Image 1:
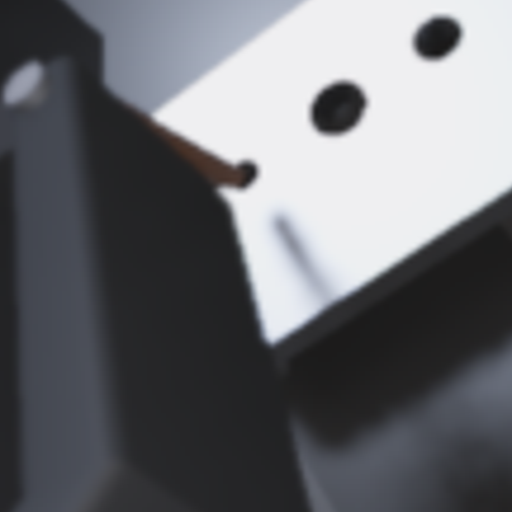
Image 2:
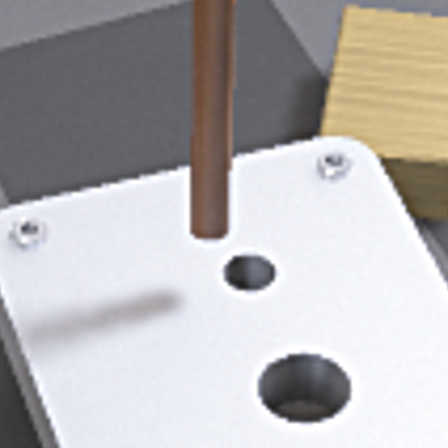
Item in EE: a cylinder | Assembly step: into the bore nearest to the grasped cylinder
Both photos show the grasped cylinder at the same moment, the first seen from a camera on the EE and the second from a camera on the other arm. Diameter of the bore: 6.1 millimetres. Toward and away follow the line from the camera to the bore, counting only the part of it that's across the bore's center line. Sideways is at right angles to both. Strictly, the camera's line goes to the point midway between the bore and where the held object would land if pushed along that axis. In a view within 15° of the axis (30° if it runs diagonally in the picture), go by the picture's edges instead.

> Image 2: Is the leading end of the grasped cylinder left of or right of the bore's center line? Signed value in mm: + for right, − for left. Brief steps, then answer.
Tip at (209, 229), bore at (249, 272)
Gap along the axis ≈ 8.6 mm
Pushed straight in, it lands at (208, 283)
Its miss has a component of 40.3 px left
Scale that way ≈ 8.79 px/mm
Offset = 40.3 / 8.79 = 4.6 mm
Final answer: -4.6
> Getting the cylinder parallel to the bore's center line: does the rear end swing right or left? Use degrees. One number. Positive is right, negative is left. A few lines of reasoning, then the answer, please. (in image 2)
Tip at (209, 229)
20 mm back along its center line: (212, 80)
If it were straight, that would be at (212, 94)
The difference has a component of 0.5 px left
At about 9.34 px/mm, that's 0.5 / 9.34 = 0.1 mm
Its rear end leans asin(0.1 / 20) = 0° that way
Final answer: 0
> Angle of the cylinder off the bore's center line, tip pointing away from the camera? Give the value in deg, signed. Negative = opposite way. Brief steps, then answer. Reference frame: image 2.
If it were straight, the cylinder would be seen about 46° from end-on
It's seen about 52° from end-on
Its rear end leans 52 - 46 = 6° farther from the camera, so its tip points closer to the camera
Final answer: -6
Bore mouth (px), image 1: (243, 174)
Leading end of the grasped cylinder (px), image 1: (231, 177)
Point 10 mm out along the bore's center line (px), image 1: (213, 152)
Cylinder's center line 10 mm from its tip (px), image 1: (193, 156)
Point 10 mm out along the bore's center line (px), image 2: (251, 208)
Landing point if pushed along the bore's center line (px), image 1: (257, 196)
